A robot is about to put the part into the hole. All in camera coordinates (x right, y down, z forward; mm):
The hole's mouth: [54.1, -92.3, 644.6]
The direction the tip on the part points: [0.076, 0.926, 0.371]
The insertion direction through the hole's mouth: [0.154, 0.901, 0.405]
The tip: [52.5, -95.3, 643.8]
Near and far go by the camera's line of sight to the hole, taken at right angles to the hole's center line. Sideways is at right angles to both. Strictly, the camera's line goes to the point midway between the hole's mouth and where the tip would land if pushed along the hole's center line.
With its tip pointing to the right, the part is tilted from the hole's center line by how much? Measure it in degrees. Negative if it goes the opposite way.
-4

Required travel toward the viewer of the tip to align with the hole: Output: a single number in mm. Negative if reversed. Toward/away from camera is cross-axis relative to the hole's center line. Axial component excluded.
0.4

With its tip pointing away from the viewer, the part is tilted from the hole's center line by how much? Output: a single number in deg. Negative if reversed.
-3

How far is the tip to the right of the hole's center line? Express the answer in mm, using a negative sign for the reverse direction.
-1.1
